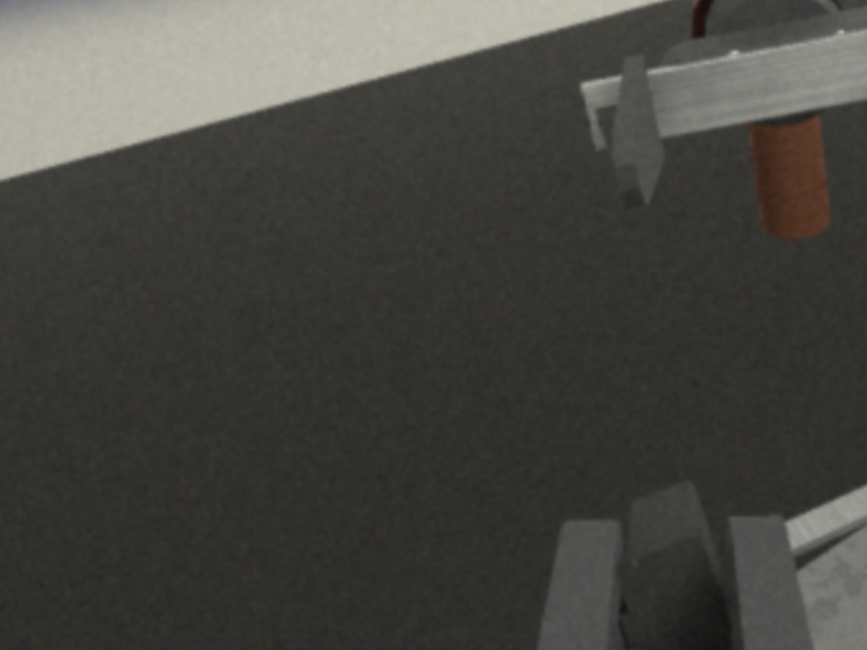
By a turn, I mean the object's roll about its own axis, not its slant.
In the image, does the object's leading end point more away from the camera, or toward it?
Away

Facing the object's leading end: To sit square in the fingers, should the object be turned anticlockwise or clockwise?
Anticlockwise

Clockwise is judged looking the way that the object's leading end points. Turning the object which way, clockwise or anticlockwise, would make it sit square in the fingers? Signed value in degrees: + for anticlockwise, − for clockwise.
-18
